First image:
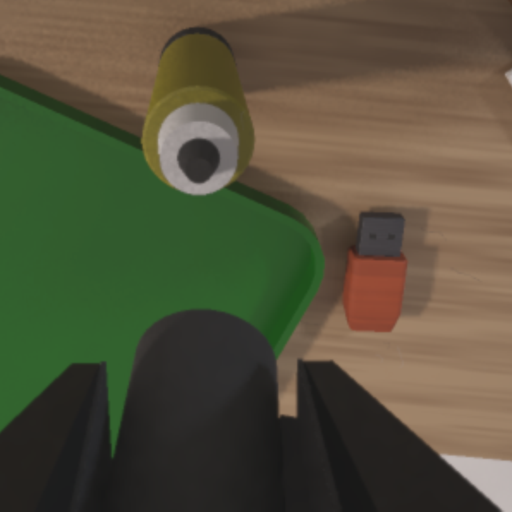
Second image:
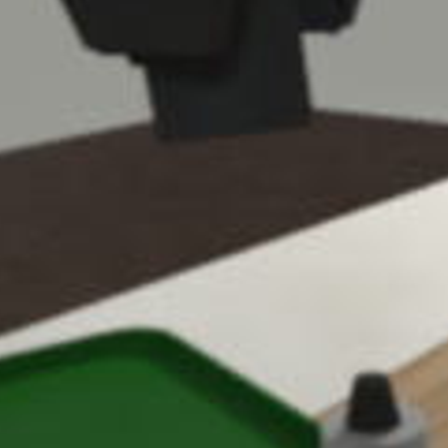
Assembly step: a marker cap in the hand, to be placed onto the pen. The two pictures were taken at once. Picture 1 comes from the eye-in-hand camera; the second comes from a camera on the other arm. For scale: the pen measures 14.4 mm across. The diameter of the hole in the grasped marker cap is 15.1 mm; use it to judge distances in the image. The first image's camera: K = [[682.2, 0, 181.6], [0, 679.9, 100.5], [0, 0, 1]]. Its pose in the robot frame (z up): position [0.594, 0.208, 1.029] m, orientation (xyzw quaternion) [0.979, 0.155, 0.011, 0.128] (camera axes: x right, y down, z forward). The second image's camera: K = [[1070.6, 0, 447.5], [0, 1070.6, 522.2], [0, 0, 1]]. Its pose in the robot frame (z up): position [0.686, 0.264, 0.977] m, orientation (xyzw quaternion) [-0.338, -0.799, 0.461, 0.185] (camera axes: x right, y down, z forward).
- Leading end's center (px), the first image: (205, 364)
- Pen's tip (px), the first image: (198, 171)
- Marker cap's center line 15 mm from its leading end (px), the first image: (196, 469)
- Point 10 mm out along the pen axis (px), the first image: (199, 195)
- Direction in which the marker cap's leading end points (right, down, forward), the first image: [0.09, -0.39, 0.92]
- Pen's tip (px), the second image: (370, 377)
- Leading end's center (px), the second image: (237, 133)
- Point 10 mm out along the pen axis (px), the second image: (366, 297)
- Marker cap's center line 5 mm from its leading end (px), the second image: (229, 85)
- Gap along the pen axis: 27 mm
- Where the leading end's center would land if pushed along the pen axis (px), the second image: (262, 360)
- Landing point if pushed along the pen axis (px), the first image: (202, 259)
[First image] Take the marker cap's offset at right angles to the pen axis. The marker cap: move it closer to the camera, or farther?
Closer
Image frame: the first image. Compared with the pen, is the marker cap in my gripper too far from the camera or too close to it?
It's too far from the camera.
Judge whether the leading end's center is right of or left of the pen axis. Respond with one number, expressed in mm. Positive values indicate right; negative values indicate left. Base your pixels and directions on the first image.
0
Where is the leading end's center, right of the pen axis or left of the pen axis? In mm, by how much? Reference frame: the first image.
0 mm
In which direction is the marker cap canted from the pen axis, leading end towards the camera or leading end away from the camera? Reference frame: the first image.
Towards
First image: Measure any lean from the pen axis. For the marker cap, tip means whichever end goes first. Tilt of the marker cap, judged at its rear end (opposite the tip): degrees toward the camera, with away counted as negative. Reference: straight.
-8°
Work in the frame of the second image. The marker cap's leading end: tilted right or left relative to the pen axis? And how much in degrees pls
Right, 4°
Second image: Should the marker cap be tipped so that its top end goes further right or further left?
right
